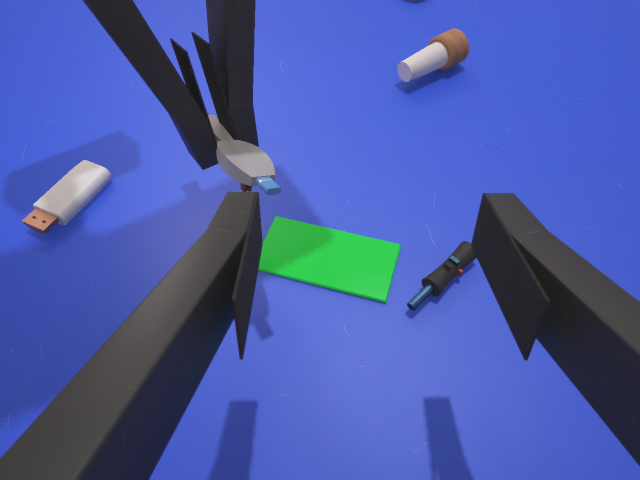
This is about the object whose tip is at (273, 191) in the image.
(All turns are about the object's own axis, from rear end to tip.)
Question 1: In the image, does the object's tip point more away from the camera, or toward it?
Toward
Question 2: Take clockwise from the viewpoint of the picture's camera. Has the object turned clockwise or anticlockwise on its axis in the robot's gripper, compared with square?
Clockwise
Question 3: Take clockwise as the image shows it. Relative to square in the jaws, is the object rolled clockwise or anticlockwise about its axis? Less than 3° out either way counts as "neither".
Clockwise
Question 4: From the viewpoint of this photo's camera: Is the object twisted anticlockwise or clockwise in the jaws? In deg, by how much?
20° clockwise
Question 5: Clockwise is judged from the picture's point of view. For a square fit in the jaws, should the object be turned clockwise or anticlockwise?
Anticlockwise
